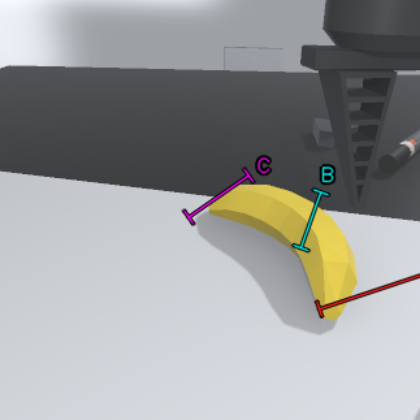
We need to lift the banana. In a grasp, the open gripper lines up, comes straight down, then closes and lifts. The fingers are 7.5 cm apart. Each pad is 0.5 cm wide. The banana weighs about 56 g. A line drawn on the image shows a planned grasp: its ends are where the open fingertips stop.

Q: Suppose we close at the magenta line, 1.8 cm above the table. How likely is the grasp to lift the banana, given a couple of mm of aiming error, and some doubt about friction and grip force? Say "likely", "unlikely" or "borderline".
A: unlikely
